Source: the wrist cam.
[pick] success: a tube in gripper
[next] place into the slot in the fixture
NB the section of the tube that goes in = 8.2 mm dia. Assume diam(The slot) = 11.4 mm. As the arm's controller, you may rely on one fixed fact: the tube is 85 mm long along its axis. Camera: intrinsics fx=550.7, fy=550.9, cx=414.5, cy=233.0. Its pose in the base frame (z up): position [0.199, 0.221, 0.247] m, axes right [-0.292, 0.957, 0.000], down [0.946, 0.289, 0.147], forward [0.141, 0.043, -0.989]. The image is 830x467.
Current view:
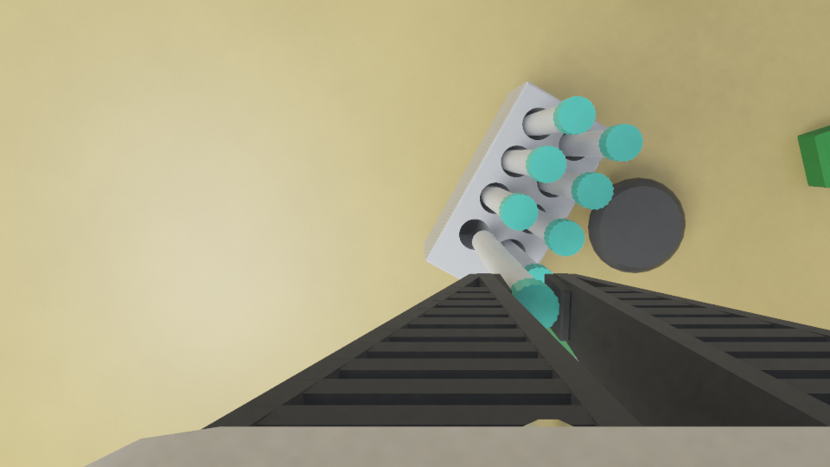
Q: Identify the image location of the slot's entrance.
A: (474, 234)

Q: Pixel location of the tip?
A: (483, 241)

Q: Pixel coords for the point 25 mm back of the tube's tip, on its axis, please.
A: (493, 254)

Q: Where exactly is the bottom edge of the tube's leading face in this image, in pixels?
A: (483, 251)

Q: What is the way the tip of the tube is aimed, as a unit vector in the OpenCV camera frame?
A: [0.00, -0.15, 0.99]

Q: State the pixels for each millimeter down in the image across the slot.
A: 2.7

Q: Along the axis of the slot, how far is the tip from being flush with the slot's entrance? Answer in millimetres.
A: Can't tell exactly when looking along the axis: probably 0 to 20 mm. A look from the side would help.

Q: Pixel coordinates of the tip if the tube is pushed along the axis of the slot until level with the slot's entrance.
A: (481, 238)

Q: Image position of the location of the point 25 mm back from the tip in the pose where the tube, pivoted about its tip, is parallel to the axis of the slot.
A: (493, 254)

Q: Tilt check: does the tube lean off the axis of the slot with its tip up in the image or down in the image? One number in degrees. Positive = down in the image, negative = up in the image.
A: 0

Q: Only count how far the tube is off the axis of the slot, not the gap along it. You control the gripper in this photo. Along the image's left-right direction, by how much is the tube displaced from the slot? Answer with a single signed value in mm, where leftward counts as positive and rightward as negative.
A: -2.5 mm

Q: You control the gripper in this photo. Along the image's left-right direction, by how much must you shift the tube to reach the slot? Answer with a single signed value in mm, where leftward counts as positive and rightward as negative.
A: +2.5 mm

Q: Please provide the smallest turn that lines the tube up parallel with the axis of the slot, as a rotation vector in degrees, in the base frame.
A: [0, 0, 0]

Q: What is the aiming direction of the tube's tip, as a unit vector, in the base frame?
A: [0.00, 0.00, -1.00]

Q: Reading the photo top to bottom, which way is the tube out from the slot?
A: Toward the bottom

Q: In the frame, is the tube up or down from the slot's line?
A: It's down from the line in the frame.
